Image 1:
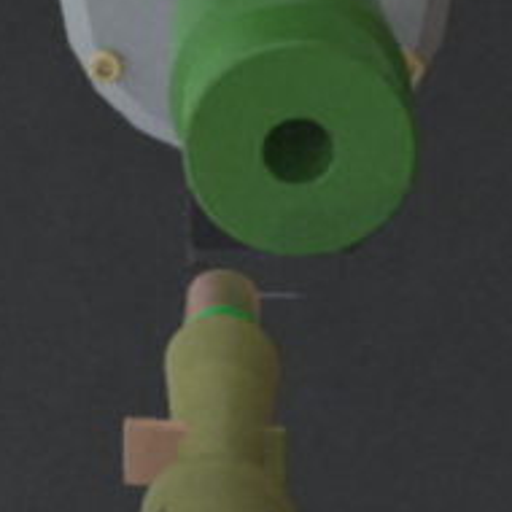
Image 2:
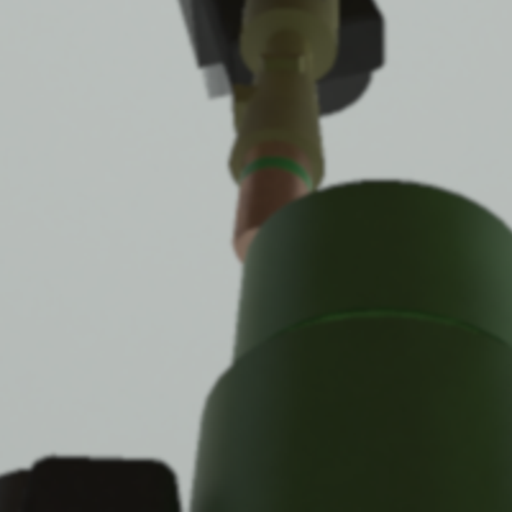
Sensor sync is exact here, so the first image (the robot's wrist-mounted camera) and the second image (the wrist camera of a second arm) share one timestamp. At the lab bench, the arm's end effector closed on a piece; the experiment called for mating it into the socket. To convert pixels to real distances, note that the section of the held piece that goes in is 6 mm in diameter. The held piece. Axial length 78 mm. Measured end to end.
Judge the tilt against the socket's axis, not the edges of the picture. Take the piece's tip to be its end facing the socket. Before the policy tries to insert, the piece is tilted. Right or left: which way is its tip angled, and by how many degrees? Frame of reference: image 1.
Right, 2 degrees
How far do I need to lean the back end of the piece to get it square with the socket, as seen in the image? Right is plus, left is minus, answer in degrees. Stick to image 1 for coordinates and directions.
2°
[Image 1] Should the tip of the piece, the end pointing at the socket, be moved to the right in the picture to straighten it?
No
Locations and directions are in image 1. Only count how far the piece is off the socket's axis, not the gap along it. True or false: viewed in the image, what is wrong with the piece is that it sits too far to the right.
False
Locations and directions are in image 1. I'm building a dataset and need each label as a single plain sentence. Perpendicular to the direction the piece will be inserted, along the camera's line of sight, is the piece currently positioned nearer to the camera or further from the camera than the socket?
It is positioned further from the camera.
